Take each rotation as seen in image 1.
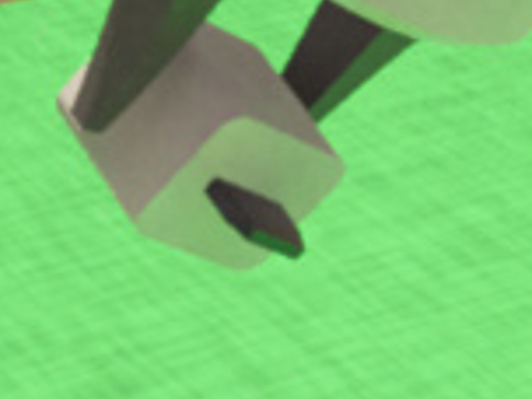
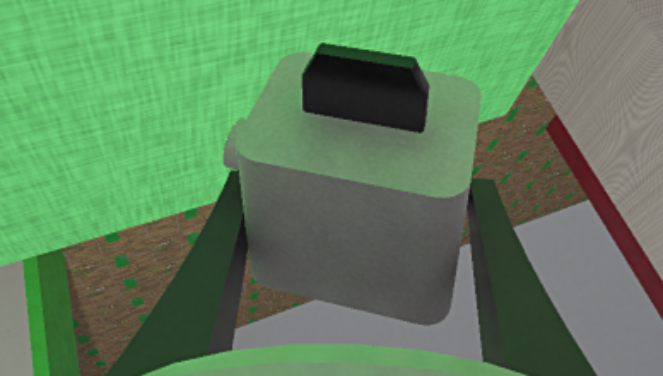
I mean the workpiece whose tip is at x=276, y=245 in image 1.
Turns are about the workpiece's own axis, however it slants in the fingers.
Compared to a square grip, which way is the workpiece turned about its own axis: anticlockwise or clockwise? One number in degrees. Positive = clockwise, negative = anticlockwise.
+12
